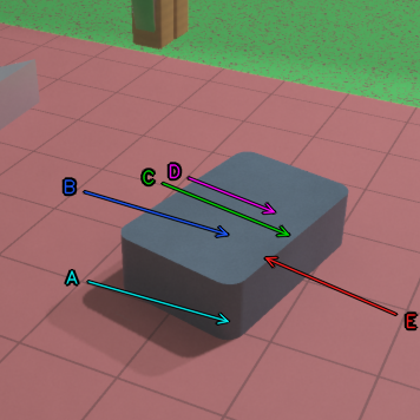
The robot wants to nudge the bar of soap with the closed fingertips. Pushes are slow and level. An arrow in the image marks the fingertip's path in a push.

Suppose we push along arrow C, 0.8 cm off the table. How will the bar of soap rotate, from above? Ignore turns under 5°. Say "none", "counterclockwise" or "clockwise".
clockwise

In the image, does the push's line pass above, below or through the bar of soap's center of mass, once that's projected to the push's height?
Above it

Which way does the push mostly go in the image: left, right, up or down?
right
